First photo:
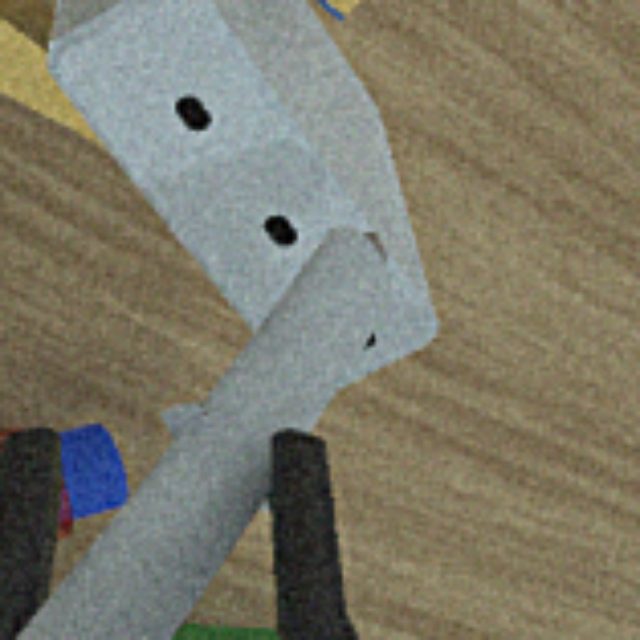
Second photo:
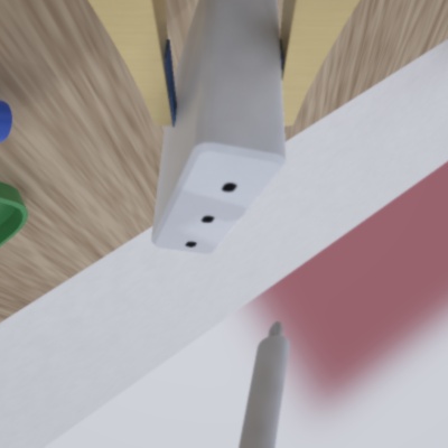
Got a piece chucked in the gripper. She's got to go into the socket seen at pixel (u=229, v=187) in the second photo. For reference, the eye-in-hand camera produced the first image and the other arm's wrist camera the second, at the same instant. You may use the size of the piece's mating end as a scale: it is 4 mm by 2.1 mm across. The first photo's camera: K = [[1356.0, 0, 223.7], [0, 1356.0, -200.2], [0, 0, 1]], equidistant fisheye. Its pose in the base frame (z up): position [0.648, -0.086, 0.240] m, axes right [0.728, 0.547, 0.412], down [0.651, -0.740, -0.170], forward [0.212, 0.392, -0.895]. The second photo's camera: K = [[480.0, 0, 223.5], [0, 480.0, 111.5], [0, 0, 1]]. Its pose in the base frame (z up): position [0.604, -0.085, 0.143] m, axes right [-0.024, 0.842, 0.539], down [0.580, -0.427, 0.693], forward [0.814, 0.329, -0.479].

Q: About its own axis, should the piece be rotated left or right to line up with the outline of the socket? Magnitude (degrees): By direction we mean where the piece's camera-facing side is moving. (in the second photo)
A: Hard to tell from this view: probably between 16 degrees left and 11 degrees right. A closer look or another angle would help.

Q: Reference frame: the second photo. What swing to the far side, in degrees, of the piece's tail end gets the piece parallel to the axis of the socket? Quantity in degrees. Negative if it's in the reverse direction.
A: 23

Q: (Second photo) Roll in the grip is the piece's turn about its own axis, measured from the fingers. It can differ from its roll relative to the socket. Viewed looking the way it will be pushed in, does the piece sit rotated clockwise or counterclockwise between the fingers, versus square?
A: counterclockwise

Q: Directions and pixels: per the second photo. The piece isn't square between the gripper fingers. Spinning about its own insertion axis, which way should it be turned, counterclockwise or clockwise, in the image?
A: clockwise

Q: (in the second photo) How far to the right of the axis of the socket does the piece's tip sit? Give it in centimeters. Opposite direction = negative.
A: 0.99

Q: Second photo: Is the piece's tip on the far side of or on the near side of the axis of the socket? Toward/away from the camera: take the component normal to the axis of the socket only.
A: Far side

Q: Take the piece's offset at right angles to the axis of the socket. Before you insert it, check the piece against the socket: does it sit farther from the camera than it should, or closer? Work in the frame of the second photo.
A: Farther

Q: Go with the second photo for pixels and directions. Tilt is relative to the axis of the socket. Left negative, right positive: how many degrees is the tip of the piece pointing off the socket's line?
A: 11°

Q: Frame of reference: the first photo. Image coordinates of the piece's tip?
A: [374, 245]

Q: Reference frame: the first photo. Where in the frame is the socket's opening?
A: [193, 113]

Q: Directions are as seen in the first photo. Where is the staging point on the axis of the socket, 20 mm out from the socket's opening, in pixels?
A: [195, 216]

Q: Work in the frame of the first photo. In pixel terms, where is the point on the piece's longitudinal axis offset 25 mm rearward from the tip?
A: [277, 389]

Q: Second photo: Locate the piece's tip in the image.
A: [276, 325]

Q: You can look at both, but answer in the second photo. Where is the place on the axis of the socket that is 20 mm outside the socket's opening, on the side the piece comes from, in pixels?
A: [226, 281]

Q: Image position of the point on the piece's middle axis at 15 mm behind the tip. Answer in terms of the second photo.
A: [264, 398]

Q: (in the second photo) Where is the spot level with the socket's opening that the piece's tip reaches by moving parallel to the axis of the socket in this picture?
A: [273, 212]

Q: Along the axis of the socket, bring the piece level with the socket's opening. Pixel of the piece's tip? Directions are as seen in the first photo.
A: [344, 114]
